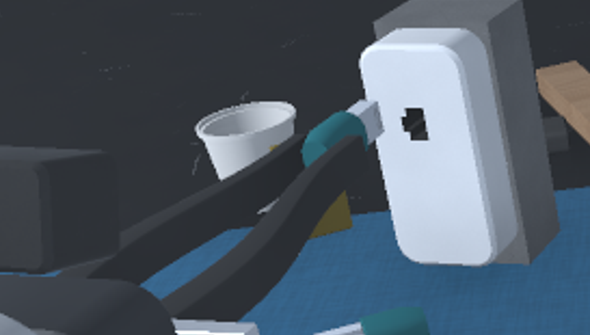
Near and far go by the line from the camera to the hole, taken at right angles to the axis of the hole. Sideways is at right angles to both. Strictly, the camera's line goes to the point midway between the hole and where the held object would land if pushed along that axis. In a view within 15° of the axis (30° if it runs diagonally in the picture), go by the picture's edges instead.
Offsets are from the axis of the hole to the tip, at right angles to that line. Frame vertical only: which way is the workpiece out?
Toward the top
